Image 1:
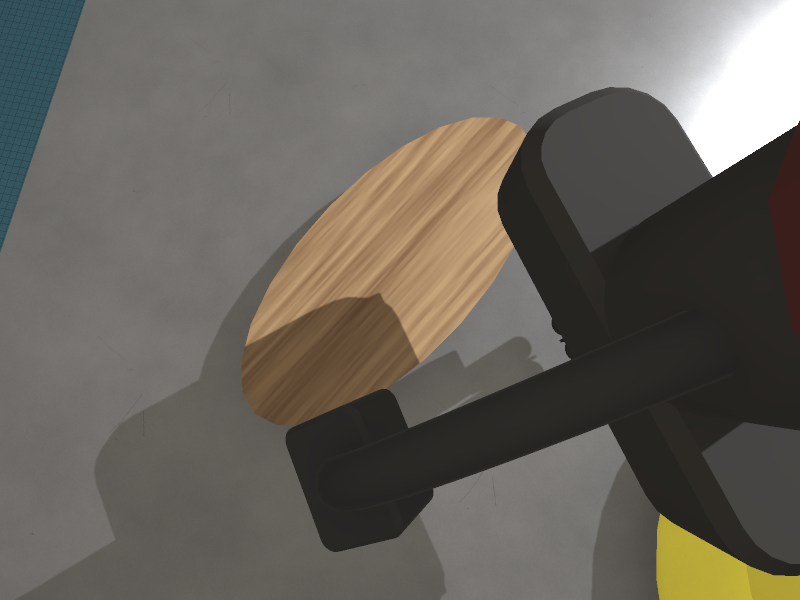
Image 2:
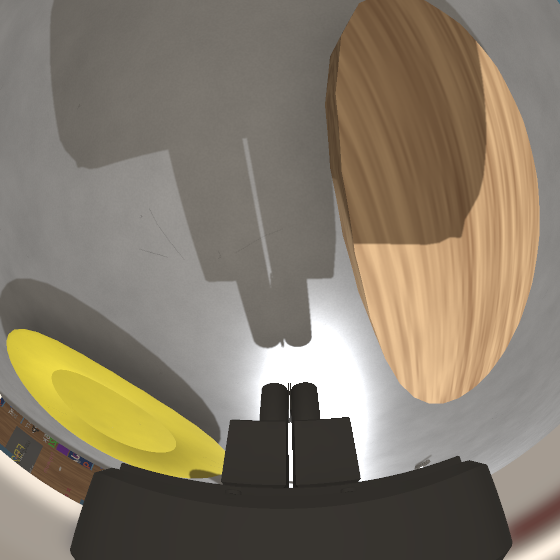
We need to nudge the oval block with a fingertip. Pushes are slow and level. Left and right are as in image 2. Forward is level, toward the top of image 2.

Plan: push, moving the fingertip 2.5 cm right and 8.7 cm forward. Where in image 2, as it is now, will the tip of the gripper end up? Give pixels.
(378, 200)

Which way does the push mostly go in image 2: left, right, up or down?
up

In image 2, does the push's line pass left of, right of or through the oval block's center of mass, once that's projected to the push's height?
Left of it

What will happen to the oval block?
It slides, and turns clockwise by about 15° (seen from above).

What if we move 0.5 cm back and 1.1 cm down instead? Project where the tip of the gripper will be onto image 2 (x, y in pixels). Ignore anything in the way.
(288, 378)
